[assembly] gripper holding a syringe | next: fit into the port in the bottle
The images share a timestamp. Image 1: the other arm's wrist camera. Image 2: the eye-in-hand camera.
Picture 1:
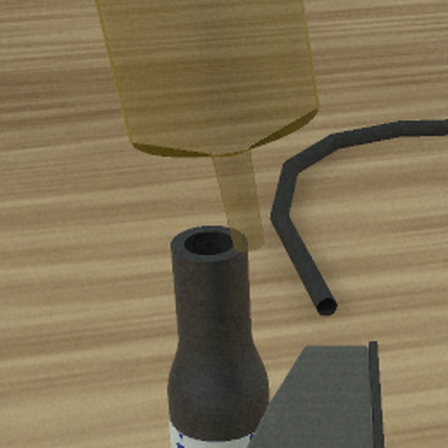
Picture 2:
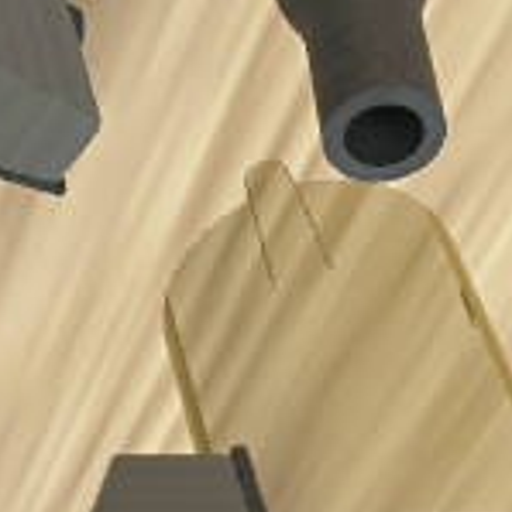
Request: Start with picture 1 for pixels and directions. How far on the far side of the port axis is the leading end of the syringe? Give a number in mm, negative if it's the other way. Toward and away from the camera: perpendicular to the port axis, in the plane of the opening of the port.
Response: -6.5
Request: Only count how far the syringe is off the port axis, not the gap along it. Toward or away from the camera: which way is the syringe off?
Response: Toward the camera
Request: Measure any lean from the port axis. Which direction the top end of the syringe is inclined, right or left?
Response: It is inclined to the left.
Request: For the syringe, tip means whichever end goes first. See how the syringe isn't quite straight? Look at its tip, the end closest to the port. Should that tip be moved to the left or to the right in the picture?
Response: Left
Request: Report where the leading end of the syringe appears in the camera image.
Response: [249, 245]
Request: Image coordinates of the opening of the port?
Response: [209, 243]
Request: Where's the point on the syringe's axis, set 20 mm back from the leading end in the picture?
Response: [208, 43]
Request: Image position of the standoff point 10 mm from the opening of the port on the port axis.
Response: [203, 152]
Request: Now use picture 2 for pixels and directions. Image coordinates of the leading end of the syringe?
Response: [267, 178]
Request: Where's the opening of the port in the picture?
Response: [384, 135]
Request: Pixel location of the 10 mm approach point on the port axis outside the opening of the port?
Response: [405, 241]
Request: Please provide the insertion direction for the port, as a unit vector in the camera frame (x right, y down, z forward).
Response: [0.00, -0.73, 0.69]
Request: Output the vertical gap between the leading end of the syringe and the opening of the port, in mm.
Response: 3.1 mm
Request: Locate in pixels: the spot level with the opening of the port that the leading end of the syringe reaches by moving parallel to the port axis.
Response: [262, 147]
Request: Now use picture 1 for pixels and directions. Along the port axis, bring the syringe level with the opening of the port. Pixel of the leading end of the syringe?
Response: [250, 273]
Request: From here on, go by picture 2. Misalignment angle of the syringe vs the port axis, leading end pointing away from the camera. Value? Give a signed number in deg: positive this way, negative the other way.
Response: 5
